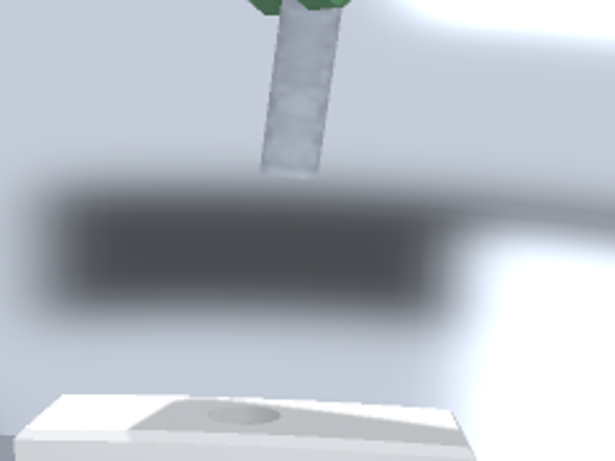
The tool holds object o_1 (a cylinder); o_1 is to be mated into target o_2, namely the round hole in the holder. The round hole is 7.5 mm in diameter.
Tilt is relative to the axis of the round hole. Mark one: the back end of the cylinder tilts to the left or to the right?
right
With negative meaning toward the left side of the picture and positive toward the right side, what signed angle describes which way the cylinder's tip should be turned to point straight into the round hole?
+5°
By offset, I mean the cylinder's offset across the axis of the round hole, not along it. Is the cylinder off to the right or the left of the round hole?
It's off to the right.
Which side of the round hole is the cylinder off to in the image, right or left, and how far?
Right, 3.7 mm
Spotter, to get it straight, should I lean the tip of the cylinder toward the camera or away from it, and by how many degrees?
Toward the camera, 6°
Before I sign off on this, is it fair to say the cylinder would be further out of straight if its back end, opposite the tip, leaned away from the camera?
No
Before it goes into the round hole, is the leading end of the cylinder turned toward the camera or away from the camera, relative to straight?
away
